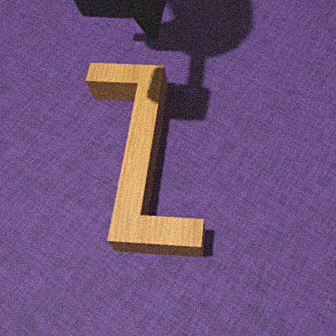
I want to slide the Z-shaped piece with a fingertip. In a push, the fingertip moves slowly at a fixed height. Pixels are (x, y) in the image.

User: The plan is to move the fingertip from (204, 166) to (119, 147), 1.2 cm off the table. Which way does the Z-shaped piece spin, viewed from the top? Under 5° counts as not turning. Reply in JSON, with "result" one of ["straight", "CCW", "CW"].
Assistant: {"result": "straight"}
